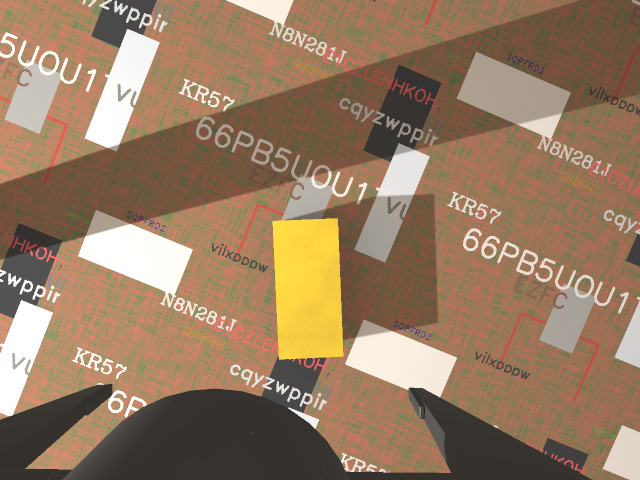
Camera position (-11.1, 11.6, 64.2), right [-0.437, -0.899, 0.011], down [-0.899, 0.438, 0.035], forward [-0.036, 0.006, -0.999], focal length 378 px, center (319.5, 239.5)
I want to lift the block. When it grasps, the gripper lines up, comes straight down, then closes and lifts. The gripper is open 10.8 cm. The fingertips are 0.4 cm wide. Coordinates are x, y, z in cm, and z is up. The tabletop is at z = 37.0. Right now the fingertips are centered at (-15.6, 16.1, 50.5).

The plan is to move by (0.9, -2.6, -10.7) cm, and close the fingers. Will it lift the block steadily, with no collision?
Yes.

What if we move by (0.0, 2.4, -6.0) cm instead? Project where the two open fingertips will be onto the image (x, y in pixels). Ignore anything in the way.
(132, 360) and (339, 362)

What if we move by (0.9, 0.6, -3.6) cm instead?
(134, 343) and (369, 346)

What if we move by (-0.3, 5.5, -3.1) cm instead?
(44, 417) and (285, 420)

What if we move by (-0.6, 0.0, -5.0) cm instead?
(172, 356) and (388, 359)

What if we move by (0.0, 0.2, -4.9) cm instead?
(163, 347) and (381, 350)

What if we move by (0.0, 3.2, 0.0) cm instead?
(33, 427) and (328, 430)

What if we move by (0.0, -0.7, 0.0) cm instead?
(129, 381) and (424, 384)
